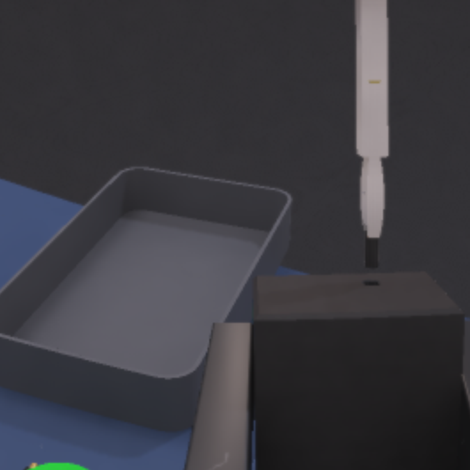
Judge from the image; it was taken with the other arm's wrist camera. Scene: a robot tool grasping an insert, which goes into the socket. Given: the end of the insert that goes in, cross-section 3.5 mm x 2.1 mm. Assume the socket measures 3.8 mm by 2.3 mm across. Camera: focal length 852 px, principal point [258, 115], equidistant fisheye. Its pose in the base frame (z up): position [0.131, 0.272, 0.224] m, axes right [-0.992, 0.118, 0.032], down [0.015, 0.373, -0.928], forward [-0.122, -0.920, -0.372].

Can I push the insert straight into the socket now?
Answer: Yes. It's lined up and straight, so slide it straight in.

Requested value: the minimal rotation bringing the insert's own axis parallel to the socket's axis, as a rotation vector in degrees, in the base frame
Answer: [0, 0, 0]

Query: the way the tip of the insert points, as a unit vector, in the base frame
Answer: [0.00, 0.34, -0.94]

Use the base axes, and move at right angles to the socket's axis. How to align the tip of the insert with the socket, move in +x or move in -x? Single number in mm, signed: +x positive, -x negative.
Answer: 0.0

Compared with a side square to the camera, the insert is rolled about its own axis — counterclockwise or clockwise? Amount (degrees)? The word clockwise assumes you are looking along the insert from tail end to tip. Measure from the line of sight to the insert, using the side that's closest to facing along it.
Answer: Can't tell exactly from this view: probably between 14° clockwise and 22° counterclockwise. A closer look or another angle would help.
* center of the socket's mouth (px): [371, 282]
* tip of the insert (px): [371, 266]
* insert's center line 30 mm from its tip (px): [371, 66]
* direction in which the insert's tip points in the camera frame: [0.01, 1.00, 0.04]
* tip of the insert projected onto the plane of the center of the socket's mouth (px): [371, 282]
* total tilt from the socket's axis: 0°
